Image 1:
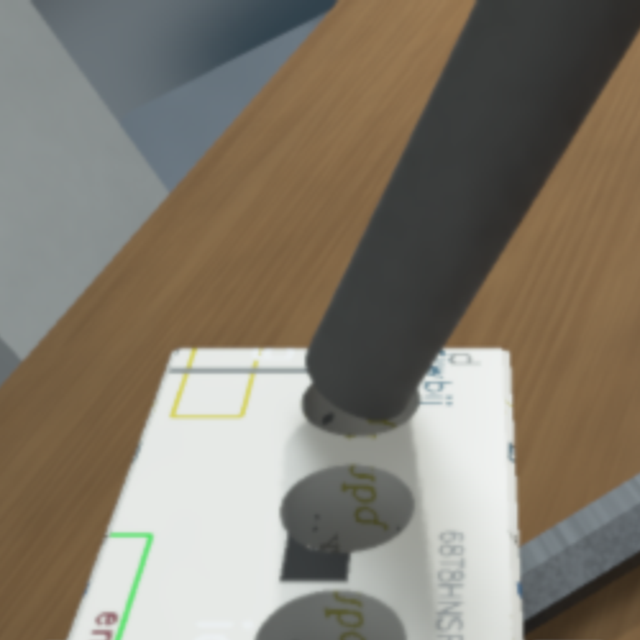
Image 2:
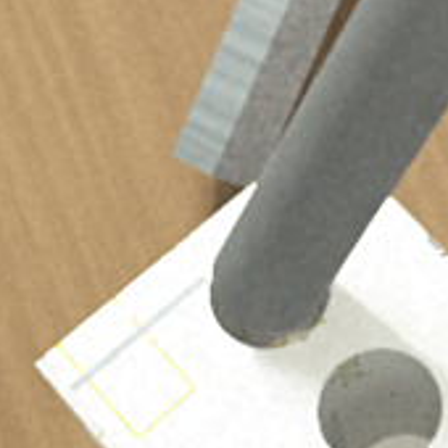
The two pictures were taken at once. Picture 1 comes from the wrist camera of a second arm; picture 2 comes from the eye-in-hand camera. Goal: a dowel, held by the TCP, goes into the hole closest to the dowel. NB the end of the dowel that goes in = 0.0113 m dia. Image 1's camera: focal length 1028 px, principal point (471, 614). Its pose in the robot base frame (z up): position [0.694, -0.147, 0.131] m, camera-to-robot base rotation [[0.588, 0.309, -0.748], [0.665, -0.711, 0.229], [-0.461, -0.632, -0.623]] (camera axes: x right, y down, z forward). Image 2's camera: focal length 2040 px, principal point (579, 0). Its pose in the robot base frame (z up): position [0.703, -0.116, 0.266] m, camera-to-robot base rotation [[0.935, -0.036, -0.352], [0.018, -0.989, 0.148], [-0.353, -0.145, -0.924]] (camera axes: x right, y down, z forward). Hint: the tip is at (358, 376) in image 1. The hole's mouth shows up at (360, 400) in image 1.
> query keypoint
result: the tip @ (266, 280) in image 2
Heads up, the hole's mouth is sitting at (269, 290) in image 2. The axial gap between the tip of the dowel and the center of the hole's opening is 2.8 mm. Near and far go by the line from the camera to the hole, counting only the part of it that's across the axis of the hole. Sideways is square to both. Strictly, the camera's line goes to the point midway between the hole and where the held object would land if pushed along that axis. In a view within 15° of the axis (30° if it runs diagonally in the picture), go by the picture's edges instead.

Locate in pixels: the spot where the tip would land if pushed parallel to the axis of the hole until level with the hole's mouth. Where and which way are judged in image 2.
(269, 290)
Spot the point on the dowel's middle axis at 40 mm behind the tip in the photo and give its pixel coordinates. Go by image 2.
(413, 41)
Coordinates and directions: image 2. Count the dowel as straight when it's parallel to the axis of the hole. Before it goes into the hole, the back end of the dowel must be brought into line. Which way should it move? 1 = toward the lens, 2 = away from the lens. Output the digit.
1
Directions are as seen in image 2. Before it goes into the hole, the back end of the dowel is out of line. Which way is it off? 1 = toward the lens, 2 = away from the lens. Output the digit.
2
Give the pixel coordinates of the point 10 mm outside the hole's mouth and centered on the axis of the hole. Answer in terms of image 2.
(255, 254)
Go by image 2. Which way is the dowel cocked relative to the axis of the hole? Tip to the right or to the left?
left
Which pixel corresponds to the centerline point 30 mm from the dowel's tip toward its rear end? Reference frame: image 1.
(501, 116)
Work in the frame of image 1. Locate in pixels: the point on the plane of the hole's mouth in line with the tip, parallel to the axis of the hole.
(360, 400)
